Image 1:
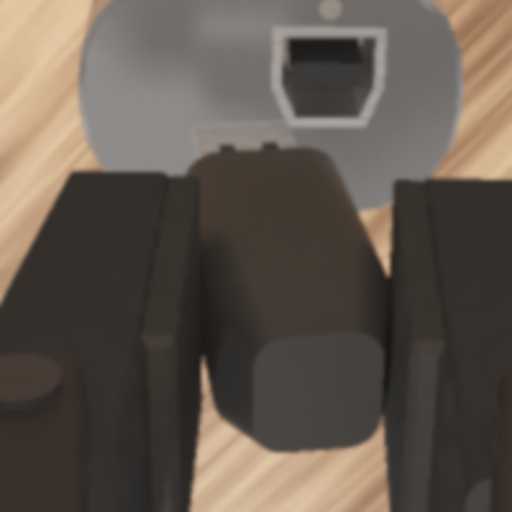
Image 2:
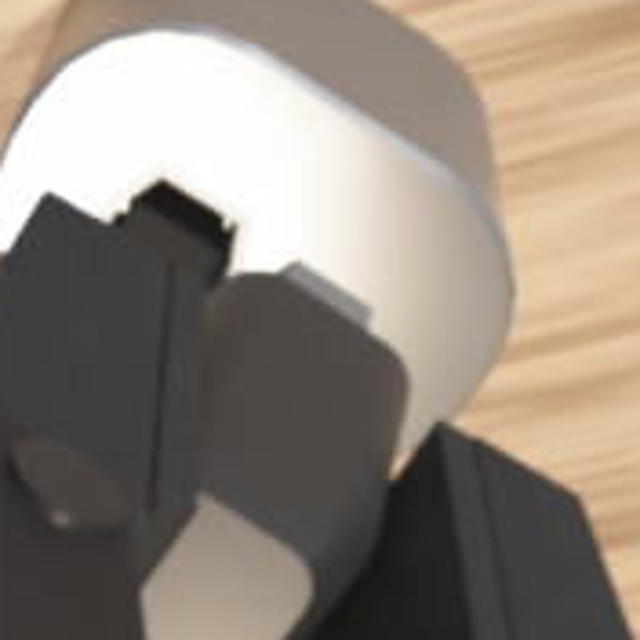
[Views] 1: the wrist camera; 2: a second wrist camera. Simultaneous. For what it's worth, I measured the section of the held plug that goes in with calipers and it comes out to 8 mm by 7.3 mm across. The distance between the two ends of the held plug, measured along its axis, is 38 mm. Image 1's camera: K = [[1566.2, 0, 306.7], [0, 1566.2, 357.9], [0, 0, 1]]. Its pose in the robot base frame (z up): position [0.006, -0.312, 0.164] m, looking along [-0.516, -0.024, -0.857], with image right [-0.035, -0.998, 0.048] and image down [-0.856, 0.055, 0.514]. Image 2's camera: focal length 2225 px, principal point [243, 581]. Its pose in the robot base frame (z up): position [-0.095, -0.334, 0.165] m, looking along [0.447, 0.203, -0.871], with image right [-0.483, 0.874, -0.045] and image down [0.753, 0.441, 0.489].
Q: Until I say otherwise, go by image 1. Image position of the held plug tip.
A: [239, 160]

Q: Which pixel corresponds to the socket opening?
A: [328, 78]

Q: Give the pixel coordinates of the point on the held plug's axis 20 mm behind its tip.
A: [276, 269]

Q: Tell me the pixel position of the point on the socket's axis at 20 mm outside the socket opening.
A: [343, 169]

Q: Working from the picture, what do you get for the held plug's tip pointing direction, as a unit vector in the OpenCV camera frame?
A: [-0.17, -0.51, 0.84]

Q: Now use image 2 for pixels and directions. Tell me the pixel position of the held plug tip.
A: [302, 328]

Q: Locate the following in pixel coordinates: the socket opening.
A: [169, 246]

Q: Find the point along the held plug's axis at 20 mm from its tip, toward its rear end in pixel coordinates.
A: [254, 451]

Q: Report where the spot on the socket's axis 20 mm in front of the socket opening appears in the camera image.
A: [143, 373]

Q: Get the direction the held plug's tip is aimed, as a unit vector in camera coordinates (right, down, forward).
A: [0.15, -0.42, 0.89]

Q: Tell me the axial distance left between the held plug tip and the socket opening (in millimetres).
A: 10.2 mm

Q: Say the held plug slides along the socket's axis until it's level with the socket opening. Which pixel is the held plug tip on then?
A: [305, 267]

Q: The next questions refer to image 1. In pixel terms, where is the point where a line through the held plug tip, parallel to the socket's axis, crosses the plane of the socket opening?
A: [238, 115]

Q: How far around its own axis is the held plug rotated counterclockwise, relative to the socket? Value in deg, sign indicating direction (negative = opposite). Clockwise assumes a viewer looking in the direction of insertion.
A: 0

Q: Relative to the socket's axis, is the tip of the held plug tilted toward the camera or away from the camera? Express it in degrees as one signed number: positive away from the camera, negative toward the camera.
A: -1

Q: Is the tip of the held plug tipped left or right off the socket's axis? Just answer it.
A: Left

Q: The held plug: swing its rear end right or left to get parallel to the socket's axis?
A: Left

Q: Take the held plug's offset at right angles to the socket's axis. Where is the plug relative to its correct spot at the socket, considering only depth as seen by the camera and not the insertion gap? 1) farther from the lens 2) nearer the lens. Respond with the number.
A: 1

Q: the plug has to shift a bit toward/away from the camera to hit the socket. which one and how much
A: toward, 2.8 mm

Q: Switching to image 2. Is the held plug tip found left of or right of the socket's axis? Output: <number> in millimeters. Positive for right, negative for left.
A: +8.9

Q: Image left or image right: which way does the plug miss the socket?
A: Image right
